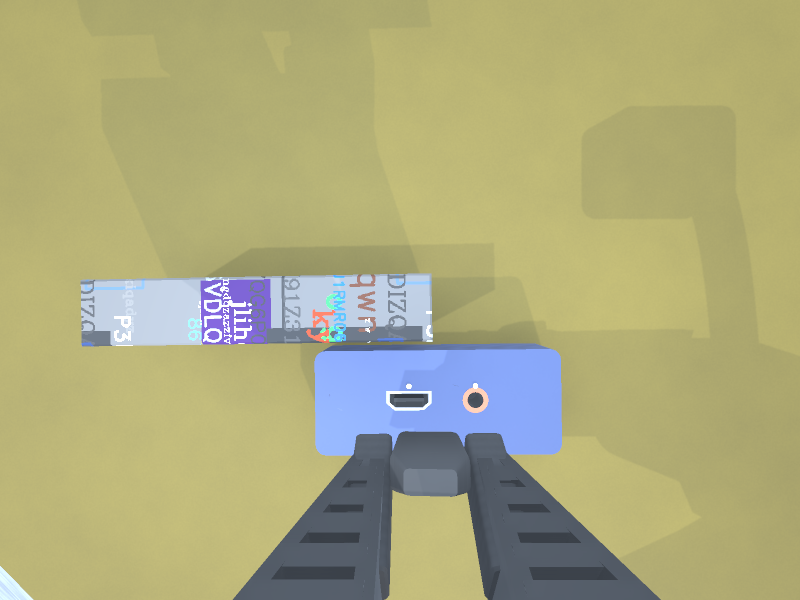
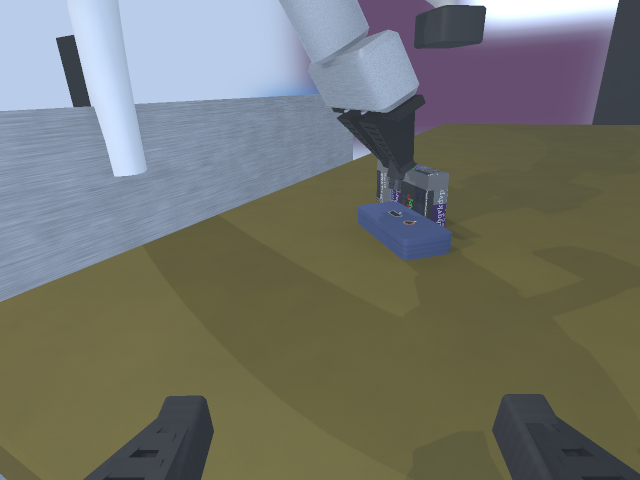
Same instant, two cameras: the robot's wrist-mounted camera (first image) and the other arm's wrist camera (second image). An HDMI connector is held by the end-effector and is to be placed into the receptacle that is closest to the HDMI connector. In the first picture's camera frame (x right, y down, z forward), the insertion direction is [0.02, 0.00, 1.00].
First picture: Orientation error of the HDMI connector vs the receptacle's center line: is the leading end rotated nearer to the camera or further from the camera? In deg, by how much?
Further, 11.0°

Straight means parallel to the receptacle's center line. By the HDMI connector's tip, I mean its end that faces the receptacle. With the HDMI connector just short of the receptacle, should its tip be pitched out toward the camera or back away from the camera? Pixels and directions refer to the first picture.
Out toward the camera
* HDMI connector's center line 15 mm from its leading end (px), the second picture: (396, 170)
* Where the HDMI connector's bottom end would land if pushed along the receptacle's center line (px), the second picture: (392, 216)

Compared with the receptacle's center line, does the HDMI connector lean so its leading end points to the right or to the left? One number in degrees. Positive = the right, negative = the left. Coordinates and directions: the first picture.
+2.2

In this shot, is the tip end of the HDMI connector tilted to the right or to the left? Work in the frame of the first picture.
It's tilted to the right.

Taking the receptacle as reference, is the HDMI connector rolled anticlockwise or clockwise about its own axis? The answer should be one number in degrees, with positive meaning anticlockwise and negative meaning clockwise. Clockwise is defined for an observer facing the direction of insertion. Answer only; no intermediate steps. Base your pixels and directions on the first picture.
0.0
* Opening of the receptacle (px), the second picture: (394, 213)

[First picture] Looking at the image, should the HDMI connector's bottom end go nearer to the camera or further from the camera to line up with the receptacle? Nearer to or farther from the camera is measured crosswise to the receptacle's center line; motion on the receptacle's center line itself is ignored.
Nearer

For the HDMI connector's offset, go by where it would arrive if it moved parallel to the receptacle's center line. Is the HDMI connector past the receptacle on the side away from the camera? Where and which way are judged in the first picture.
Yes
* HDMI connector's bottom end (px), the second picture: (393, 189)
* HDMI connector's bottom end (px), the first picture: (428, 439)
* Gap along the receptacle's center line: 23 mm

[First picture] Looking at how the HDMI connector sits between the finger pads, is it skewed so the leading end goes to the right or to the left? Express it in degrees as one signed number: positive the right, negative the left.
+3.1
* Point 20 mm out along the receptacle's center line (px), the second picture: (395, 190)
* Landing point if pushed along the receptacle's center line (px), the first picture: (424, 413)
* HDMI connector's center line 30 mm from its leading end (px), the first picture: (429, 471)
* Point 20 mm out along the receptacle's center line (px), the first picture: (409, 420)
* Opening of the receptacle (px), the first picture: (409, 400)
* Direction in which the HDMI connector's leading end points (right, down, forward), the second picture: [-0.13, 0.96, 0.26]
